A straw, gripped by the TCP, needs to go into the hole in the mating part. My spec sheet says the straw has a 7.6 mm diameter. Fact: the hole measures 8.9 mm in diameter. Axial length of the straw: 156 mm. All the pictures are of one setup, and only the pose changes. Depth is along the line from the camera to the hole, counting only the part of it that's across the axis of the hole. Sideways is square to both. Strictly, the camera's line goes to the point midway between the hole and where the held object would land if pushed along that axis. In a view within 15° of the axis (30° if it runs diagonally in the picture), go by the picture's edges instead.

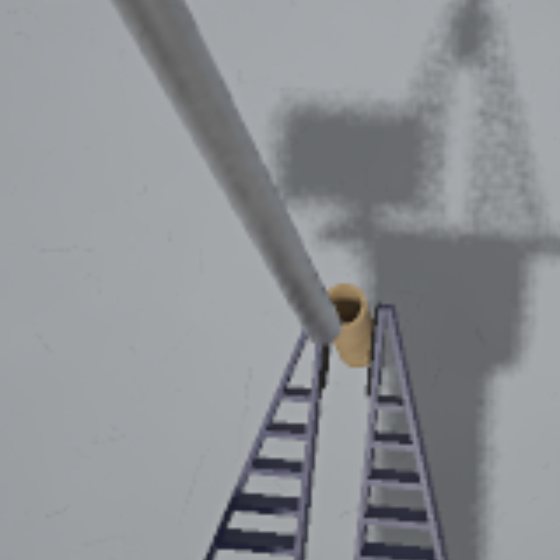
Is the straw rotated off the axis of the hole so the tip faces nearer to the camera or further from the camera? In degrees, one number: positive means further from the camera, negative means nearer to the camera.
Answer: -4
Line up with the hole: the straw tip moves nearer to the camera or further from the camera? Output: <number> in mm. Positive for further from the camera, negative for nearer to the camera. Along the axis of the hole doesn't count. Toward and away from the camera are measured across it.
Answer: 11
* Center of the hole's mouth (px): [343, 306]
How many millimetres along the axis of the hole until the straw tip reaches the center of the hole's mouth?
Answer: Can't tell exactly at this size: probably 13 to 40 mm. A closer look would help.

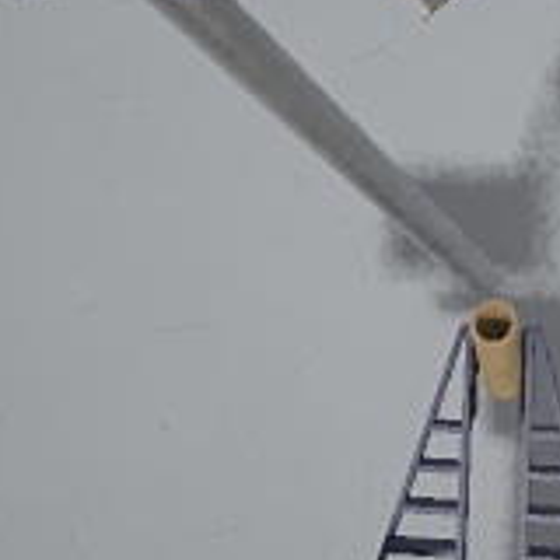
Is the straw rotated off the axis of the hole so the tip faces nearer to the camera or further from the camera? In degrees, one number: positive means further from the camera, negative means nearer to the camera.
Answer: 4
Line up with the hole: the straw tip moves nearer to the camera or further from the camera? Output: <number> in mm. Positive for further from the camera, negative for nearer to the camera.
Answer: 0
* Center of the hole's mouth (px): [493, 323]
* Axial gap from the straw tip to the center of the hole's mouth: 23 mm

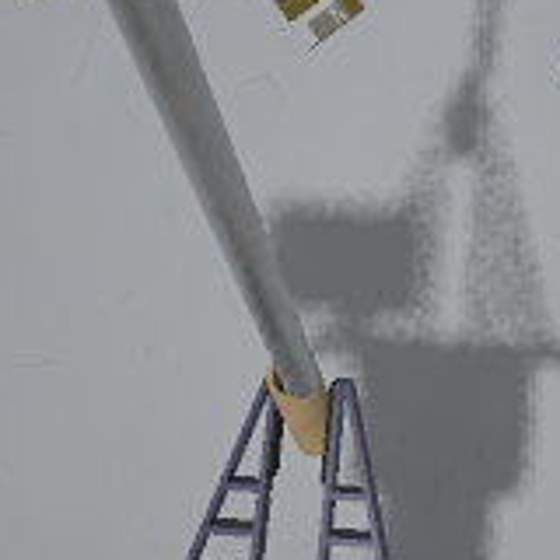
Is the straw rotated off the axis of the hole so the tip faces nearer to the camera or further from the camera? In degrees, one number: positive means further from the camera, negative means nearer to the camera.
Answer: 0
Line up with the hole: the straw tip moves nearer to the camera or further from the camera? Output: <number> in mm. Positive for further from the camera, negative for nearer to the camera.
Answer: 6
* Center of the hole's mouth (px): [292, 374]
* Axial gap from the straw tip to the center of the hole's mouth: 9 mm

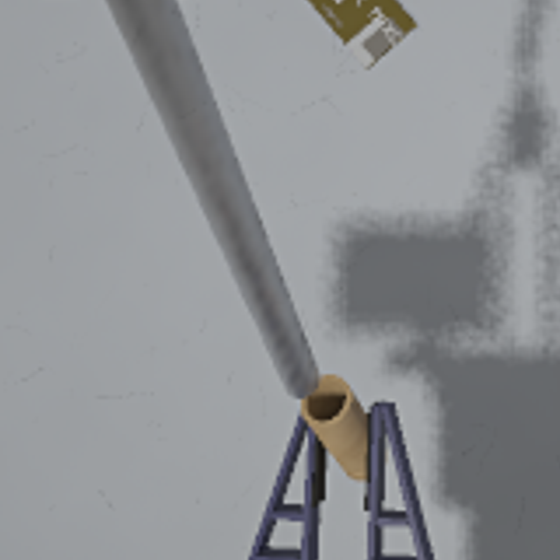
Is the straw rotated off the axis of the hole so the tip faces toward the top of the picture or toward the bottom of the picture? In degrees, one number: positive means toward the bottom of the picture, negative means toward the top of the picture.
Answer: 0
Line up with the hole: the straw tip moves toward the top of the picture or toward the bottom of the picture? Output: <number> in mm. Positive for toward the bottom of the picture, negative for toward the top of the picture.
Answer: 0
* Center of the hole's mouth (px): [325, 400]
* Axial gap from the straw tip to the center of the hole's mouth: 11 mm

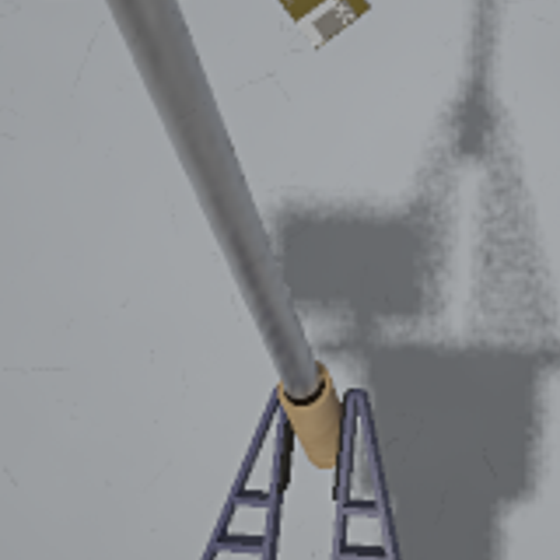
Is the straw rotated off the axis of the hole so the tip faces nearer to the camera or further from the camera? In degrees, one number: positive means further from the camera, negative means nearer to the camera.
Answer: 0
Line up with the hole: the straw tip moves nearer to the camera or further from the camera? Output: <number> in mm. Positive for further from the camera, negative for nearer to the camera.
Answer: 0
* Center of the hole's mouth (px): [304, 385]
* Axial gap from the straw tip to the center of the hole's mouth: 3 mm
